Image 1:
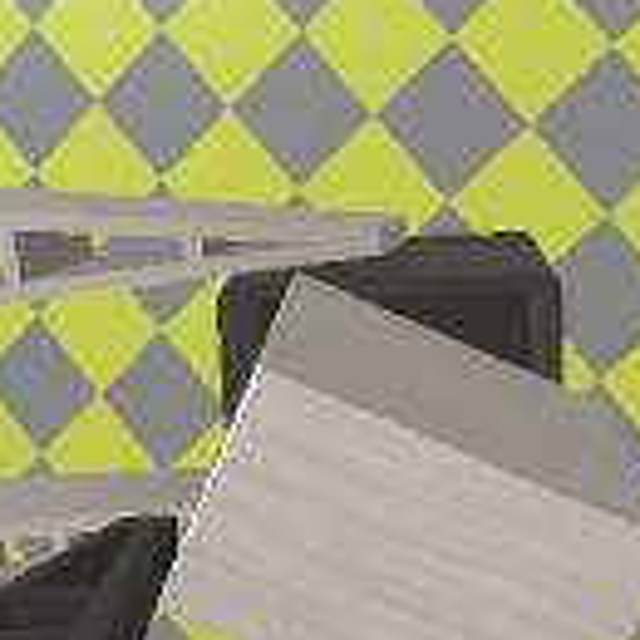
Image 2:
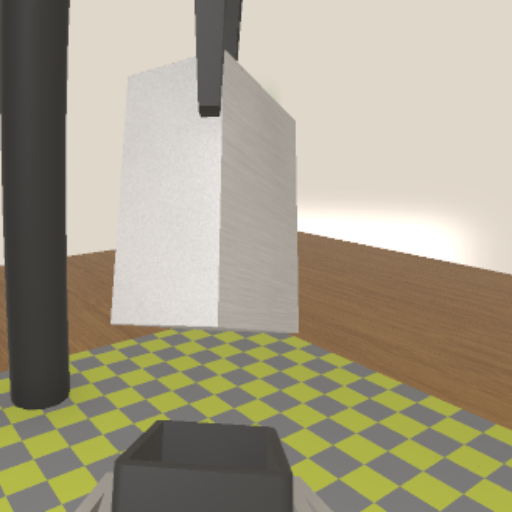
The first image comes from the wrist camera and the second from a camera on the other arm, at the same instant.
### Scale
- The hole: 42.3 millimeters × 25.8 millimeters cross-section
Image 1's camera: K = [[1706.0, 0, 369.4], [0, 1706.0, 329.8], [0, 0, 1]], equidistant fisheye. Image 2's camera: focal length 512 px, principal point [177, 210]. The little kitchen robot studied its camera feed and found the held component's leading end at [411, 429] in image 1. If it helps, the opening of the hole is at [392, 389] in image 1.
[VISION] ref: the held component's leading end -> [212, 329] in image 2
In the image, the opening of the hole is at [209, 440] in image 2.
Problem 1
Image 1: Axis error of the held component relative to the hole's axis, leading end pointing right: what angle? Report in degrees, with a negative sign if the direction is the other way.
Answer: 0
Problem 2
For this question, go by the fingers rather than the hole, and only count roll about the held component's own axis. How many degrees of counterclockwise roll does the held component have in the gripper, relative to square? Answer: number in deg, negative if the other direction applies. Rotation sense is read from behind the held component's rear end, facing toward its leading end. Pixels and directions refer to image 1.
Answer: -26
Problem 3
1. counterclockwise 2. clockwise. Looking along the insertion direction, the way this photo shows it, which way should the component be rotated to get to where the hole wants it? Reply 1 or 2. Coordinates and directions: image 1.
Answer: 1
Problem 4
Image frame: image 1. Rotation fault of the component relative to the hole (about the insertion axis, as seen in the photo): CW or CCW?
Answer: CW
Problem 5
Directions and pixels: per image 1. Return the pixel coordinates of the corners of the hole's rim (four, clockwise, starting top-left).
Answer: [232, 302], [545, 290], [549, 474], [243, 486]
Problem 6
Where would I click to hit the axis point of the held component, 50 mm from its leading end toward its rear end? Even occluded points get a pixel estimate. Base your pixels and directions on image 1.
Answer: [415, 556]
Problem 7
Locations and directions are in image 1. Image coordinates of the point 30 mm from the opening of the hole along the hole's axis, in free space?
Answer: [392, 444]
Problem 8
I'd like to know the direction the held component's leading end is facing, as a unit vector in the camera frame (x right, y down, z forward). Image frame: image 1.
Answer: [0.01, -0.18, 0.98]
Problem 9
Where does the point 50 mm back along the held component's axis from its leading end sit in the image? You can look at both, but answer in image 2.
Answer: [217, 122]
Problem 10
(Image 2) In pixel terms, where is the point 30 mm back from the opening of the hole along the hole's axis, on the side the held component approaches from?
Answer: [212, 296]
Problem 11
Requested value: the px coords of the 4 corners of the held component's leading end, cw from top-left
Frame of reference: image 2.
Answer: [110, 324], [217, 327], [298, 333], [209, 330]
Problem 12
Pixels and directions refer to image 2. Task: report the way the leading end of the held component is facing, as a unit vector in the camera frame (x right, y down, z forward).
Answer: [-0.04, 0.97, -0.24]
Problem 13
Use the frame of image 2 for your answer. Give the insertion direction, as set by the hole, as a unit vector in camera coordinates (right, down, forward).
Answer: [-0.04, 0.97, -0.24]
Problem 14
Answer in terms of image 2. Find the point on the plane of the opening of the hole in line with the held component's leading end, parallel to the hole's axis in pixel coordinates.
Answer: [210, 438]
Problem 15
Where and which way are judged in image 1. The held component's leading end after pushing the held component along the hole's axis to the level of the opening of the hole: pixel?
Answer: [409, 389]
